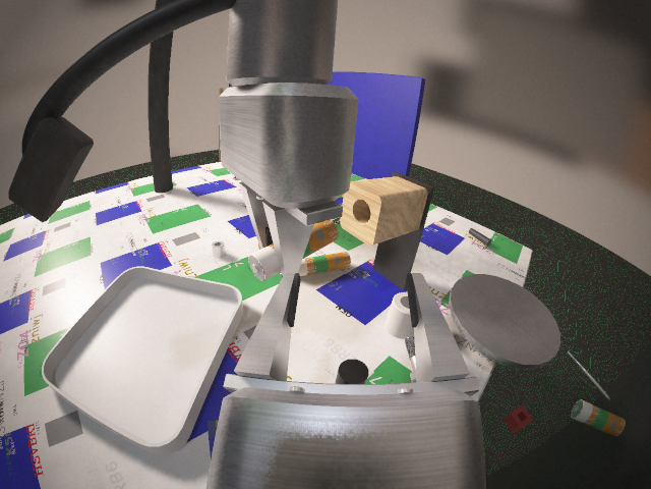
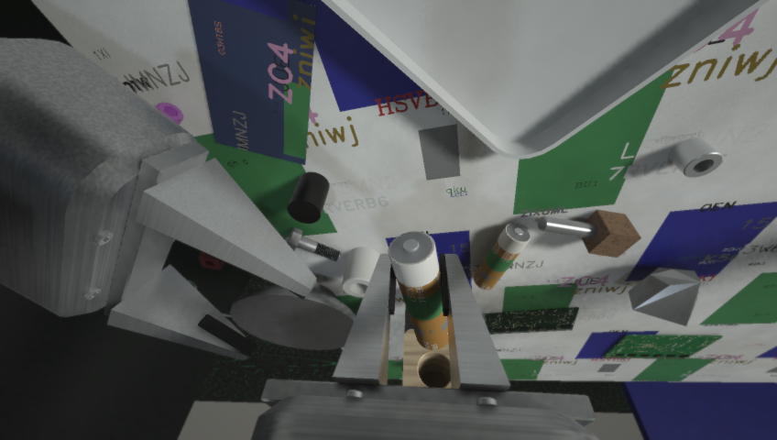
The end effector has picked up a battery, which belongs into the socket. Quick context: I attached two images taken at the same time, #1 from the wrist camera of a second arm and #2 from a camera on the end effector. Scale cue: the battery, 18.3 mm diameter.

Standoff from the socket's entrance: 3.3 cm
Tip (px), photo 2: (433, 333)
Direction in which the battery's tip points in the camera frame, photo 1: [0.70, -0.39, 0.60]
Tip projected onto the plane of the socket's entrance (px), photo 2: (431, 355)
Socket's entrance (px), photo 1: (361, 211)
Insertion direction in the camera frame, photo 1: [0.80, -0.23, 0.55]
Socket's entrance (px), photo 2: (435, 369)
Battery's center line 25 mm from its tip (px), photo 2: (426, 306)
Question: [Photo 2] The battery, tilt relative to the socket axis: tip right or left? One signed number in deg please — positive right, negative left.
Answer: +10
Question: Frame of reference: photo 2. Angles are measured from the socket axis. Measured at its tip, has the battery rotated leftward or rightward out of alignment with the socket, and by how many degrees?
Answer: Rightward, 10°
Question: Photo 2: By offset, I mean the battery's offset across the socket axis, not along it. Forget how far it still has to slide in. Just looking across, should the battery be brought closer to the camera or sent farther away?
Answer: closer
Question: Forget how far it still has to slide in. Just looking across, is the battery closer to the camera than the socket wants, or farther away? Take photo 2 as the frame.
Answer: farther away
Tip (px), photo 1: (329, 229)
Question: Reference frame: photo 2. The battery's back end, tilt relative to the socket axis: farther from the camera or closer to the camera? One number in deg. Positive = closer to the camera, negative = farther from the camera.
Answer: -5
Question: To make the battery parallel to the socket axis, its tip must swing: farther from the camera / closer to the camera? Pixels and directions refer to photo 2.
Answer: Farther
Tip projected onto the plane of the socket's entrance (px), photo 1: (361, 221)
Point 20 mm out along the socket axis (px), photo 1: (342, 216)
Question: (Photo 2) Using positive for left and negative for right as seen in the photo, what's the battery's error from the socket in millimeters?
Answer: +3 mm
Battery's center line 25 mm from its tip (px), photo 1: (304, 242)
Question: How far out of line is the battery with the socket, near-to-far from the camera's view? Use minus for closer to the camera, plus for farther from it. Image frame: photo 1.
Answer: +3 mm
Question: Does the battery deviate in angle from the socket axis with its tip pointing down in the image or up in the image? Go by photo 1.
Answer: Up
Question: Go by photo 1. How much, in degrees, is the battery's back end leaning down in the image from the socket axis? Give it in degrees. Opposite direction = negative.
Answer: +10
